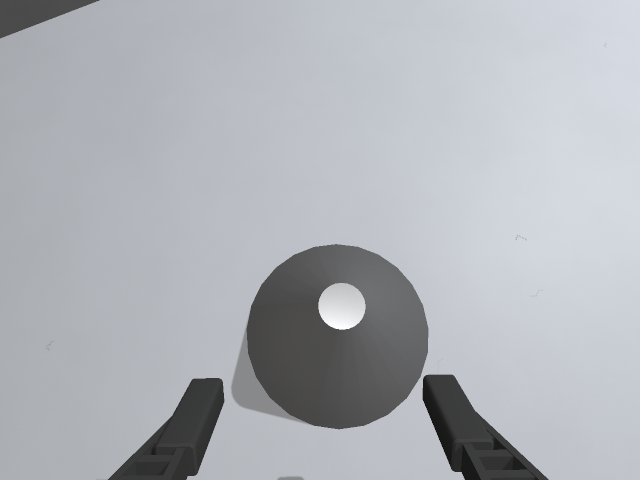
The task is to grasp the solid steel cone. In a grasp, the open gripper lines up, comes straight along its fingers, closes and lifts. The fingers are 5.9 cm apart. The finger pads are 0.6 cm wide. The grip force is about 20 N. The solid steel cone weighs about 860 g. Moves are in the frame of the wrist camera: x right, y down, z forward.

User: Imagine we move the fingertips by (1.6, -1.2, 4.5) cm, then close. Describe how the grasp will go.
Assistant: A finger hits the solid steel cone on the way in.

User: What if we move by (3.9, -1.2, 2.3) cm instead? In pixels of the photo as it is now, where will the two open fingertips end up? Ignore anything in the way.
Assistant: (350, 332) and (516, 329)

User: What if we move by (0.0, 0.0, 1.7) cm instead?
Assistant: (236, 371) and (409, 368)
